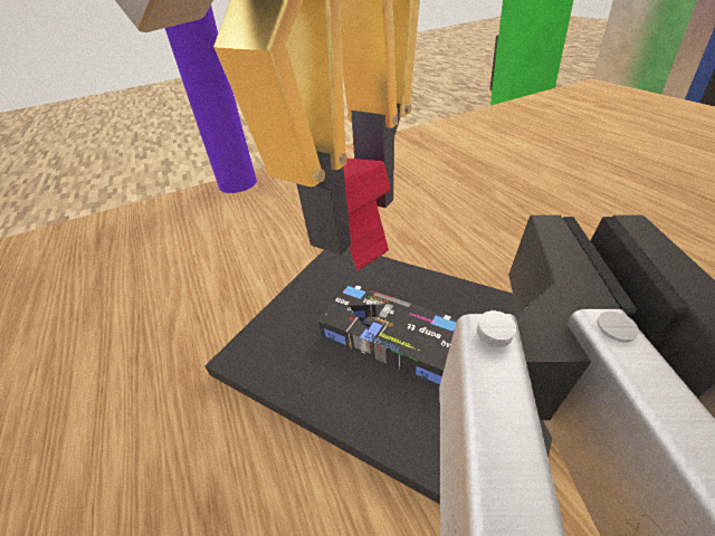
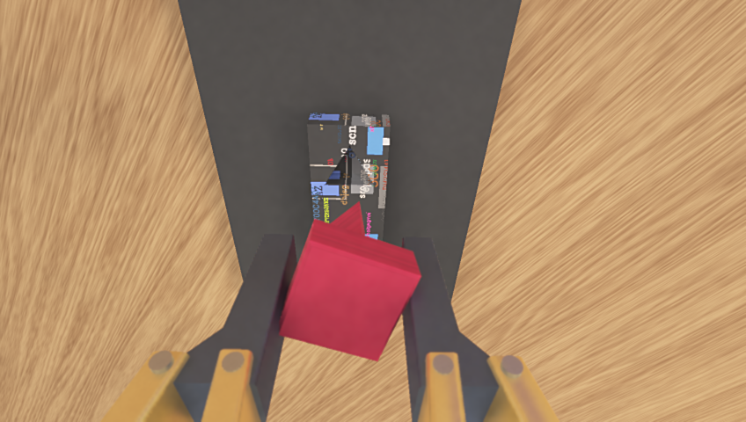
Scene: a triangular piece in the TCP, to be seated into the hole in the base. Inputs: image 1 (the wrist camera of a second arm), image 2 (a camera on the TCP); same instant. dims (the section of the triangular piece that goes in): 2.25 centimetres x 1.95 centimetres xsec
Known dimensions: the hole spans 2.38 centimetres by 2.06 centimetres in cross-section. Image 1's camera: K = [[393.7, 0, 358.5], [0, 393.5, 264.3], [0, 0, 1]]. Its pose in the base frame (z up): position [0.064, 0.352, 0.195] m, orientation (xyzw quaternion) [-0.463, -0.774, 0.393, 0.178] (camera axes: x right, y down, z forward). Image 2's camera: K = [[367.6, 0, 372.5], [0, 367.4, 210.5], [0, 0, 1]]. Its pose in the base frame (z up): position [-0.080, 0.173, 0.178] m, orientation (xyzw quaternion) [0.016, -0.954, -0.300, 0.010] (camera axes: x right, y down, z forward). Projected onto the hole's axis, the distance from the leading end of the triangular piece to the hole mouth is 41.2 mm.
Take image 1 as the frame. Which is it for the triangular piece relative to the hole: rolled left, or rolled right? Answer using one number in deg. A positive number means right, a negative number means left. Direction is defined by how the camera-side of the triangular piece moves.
-20
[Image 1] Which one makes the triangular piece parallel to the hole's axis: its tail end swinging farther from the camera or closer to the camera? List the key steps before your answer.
Tip at (366, 258)
30 mm back along its center line: (350, 208)
If it were straight, that would be at (361, 210)
The difference has a component of 5.1 px farther from the camera
At about 1.05 px/mm, that's 5.1 / 1.05 = 4.9 mm
Its tail end leans asin(4.9 / 30) = 9° that way, so its tip points closer to the camera
=> Closer
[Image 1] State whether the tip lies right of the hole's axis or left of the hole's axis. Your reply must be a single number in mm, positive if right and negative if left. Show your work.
Tip at (366, 258), hole at (367, 312)
Gap along the axis ≈ 41.2 mm
Pushed straight in, it lands at (371, 312)
Its miss has a component of 4.0 px right
Scale that way ≈ 1.66 px/mm
Offset = 4.0 / 1.66 = 2.4 mm
=> 2.4
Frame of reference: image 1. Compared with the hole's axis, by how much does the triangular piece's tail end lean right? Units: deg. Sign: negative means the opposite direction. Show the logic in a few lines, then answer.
Tip at (366, 258)
30 mm back along its center line: (350, 208)
If it were straight, that would be at (361, 210)
The difference has a component of 10.2 px left
At about 2.03 px/mm, that's 10.2 / 2.03 = 5.0 mm
Its tail end leans asin(5.0 / 30) = 10° that way, so its tip points right
=> -10
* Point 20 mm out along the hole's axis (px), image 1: (364, 287)
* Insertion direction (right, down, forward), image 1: [0.09, 0.77, 0.63]
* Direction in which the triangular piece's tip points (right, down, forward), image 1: [0.26, 0.84, 0.48]
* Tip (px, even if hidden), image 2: (347, 229)
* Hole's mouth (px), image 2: (349, 172)
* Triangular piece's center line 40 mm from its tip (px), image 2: (346, 287)
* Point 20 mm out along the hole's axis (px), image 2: (347, 195)
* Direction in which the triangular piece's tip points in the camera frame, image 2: [-0.06, -0.37, 0.93]
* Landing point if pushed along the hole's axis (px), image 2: (351, 176)
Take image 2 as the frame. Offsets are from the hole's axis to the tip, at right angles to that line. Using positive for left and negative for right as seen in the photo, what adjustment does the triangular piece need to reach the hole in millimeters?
+1.1 mm
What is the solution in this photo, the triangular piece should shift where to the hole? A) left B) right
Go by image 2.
A
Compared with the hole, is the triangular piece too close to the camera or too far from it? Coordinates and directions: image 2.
Too far
